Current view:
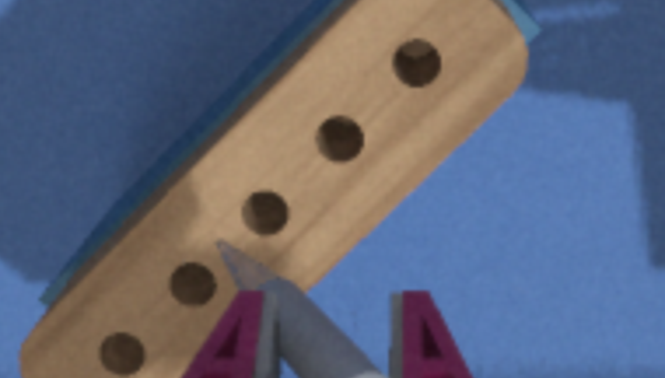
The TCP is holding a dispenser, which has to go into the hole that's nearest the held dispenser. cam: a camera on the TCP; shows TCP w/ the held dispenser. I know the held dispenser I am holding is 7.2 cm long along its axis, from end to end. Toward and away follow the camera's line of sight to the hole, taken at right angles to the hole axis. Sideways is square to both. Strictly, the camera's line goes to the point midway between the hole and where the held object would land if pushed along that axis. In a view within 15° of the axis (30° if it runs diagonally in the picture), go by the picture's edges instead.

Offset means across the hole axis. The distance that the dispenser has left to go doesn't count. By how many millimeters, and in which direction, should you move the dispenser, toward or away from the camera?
2.4 mm toward the camera

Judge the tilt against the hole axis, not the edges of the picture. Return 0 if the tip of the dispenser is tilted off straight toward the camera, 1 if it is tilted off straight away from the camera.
1

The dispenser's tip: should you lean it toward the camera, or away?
toward

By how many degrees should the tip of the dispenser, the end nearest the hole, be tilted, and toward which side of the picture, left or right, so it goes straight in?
19° to the right

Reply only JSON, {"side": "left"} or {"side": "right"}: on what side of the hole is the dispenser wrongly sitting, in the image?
{"side": "left"}
